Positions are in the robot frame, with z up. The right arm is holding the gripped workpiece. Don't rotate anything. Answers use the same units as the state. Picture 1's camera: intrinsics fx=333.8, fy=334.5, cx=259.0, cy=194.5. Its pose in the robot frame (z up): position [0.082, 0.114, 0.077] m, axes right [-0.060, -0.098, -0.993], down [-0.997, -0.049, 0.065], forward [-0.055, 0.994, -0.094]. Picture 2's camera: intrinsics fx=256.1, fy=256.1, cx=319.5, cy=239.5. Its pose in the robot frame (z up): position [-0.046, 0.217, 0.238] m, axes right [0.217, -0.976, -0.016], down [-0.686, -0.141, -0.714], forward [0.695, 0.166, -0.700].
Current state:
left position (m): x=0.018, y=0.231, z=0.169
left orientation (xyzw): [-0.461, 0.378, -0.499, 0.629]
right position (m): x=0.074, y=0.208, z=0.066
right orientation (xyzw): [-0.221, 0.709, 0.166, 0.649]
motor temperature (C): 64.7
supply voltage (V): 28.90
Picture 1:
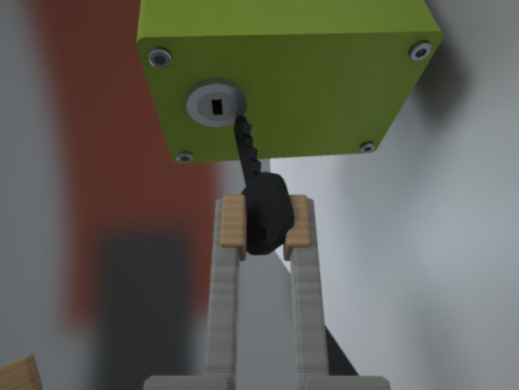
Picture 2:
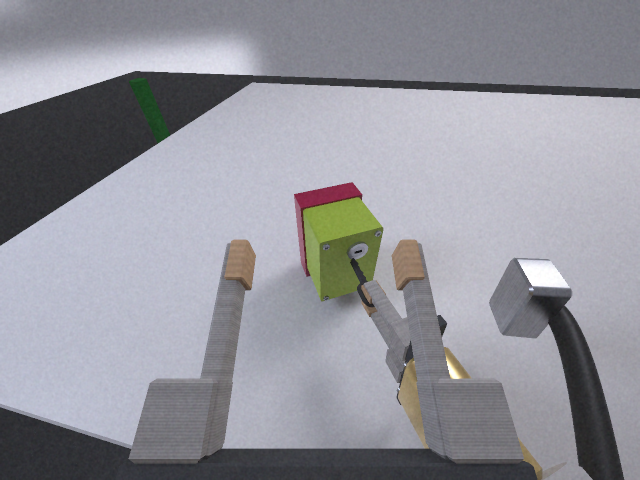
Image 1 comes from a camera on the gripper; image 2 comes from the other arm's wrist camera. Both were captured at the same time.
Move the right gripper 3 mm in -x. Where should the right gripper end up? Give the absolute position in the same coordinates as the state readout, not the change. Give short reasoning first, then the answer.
Now at x=0.074, y=0.208, z=0.066
Move by x=-0.003, y=0.000, z=0.000
x: 0.074 - 0.003 = 0.071
y: 0.208 + 0.000 = 0.208
z: 0.066 + 0.000 = 0.066
Answer: x=0.071, y=0.208, z=0.066
